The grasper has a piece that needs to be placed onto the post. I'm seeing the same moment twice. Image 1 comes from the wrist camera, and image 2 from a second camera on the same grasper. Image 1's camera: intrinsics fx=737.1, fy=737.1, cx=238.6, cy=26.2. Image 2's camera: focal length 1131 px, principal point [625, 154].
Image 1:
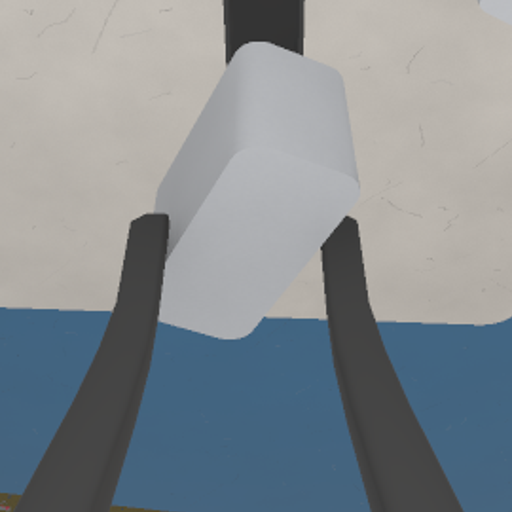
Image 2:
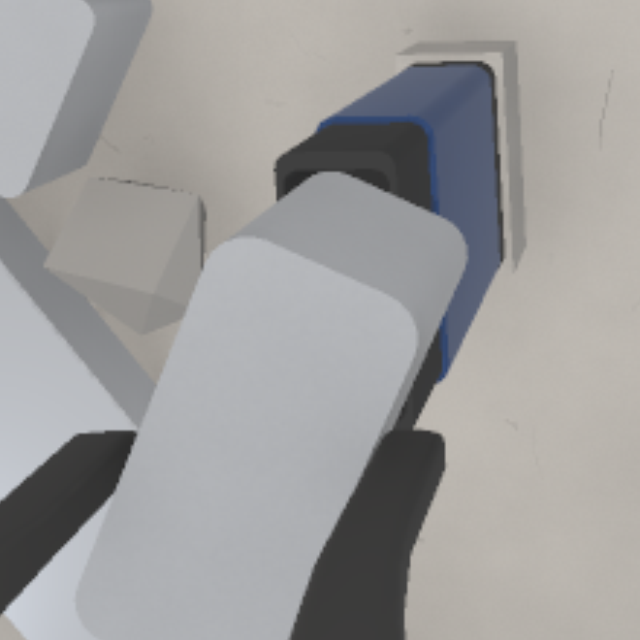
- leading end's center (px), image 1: [244, 141]
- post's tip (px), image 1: [264, 65]
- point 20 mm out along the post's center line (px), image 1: [265, 124]
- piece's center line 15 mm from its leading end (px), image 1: [243, 198]
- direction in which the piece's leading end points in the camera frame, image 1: [0.02, -0.57, 0.82]
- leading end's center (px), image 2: [322, 367]
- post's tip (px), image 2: [345, 299]
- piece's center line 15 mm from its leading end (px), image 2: [282, 420]
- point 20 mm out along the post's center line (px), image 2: [302, 352]
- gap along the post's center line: 25.0 mm
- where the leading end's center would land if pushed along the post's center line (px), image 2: [374, 299]
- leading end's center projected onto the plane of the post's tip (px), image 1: [246, 66]
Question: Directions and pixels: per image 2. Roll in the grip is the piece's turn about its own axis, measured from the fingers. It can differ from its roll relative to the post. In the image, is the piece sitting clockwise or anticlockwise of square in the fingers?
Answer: clockwise
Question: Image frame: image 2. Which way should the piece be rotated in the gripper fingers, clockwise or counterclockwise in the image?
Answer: Counterclockwise
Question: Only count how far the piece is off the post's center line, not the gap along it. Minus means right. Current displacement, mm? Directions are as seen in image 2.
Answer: -4.3 mm
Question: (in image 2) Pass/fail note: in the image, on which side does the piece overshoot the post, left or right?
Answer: Right
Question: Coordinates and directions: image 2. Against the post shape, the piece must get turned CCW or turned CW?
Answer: CCW
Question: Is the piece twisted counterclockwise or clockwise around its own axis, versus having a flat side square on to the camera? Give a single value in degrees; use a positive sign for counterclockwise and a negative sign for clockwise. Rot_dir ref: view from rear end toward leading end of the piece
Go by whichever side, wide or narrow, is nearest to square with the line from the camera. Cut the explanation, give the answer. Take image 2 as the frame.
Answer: 13
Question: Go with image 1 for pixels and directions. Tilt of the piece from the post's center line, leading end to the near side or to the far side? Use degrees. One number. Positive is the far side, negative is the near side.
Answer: 0
